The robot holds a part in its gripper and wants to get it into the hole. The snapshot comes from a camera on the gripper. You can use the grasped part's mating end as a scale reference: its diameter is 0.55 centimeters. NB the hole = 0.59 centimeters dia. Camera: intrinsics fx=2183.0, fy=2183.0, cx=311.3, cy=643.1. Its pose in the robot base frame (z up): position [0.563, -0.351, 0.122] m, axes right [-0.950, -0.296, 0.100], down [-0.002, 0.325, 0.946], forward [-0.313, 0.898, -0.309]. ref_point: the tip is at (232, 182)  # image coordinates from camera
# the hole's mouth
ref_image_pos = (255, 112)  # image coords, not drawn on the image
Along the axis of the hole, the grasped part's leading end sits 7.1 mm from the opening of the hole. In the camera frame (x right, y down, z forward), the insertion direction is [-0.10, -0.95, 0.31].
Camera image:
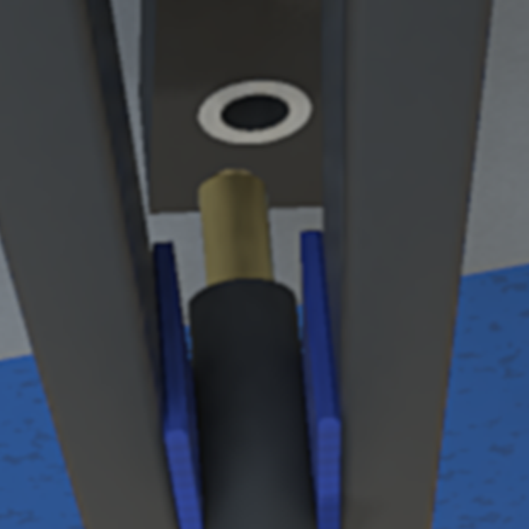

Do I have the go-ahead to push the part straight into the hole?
Not yet. Move the part 2 mm right and 1 mm to the far side. Then slide it straight in.

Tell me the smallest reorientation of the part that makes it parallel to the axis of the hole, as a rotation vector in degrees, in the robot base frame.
[0, -1, 0]

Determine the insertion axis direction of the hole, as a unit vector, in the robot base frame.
[0.00, 0.00, -1.00]

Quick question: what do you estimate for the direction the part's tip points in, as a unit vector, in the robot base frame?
[-0.02, 0.01, -1.00]
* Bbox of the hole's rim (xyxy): [219, 92, 290, 131]
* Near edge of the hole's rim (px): (253, 92)
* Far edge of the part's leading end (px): (233, 194)
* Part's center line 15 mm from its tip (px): (246, 350)
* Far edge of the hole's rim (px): (256, 131)
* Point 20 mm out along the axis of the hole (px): (278, 332)
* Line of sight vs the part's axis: 59.2°
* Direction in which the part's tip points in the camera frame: [-0.08, -0.94, 0.32]
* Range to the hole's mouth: 18.5 cm
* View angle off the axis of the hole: 58.2°
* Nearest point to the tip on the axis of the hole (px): (262, 188)
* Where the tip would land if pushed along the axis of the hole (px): (224, 106)
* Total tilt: 1.1°
